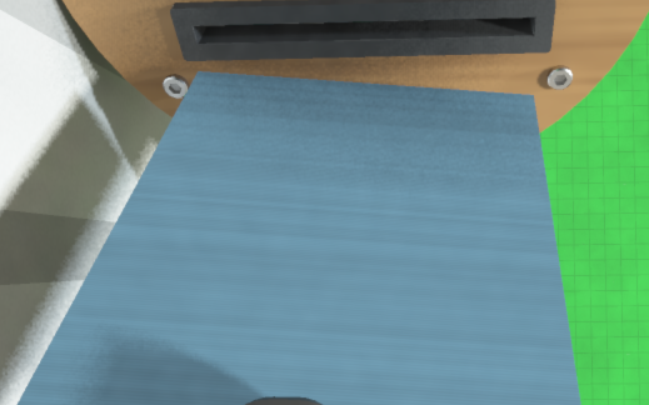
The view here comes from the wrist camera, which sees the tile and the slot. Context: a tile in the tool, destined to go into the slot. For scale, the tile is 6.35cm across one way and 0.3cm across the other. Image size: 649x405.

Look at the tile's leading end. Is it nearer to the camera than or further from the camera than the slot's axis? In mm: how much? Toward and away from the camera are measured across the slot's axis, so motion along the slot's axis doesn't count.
further, 8 mm

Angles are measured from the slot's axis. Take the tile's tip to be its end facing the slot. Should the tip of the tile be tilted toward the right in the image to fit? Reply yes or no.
no

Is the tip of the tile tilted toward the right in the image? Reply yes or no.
yes

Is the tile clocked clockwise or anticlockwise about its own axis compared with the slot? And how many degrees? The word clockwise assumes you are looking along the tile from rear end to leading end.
clockwise, 5°

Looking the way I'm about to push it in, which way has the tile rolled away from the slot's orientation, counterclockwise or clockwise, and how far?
Clockwise, 5°.

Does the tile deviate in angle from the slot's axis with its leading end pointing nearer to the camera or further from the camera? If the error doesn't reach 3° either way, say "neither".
neither

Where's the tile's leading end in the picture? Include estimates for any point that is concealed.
[366, 89]

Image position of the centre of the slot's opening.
[363, 31]

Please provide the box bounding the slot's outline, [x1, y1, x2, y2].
[193, 18, 535, 44]

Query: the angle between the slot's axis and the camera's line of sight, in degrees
27°

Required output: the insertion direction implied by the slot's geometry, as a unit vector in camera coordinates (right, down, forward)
[0.01, -0.69, 0.72]

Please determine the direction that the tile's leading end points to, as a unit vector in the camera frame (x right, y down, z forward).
[0.04, -0.69, 0.73]

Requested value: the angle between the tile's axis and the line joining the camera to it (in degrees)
32°

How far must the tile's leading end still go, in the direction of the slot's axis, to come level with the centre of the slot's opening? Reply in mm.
6 mm

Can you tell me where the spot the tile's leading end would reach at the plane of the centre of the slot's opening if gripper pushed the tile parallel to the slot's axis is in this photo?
[368, 72]

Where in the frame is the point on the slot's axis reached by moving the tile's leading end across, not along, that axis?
[361, 47]
